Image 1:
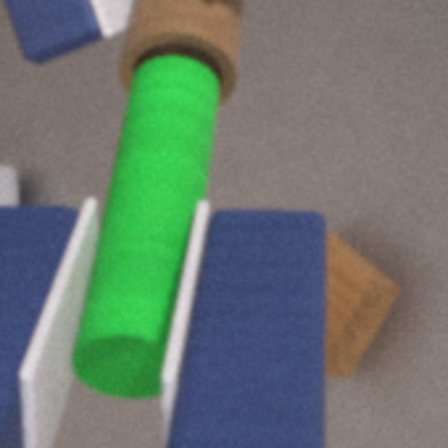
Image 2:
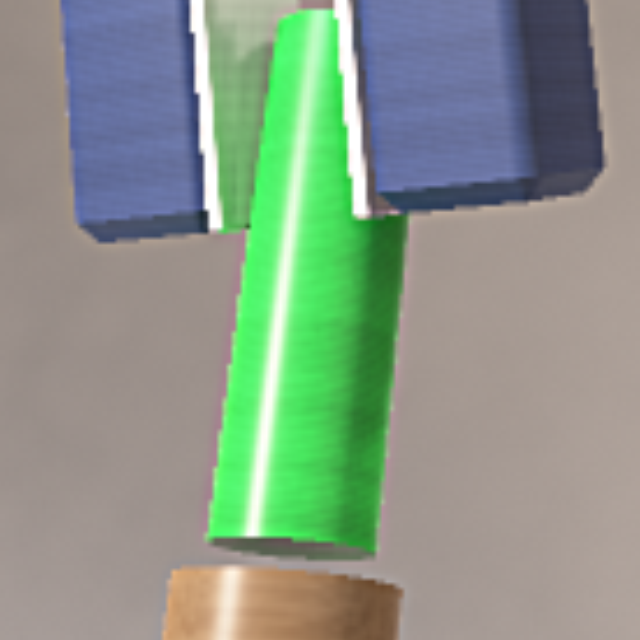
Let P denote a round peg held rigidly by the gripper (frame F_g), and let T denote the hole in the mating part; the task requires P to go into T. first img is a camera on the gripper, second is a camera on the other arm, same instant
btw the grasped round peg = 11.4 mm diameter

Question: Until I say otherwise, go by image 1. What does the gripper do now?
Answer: It's lined up and straight, so guide it straight in.
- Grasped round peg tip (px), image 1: [175, 88]
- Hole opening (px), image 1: [177, 75]
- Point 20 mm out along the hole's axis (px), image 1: [155, 207]
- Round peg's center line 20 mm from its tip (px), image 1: [152, 223]
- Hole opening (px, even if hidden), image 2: [287, 582]
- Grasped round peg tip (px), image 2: [291, 548]
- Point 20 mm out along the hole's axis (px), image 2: [321, 283]
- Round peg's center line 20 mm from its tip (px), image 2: [326, 253]
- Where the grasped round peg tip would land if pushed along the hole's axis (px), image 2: [288, 582]
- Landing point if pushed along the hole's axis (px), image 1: [177, 75]
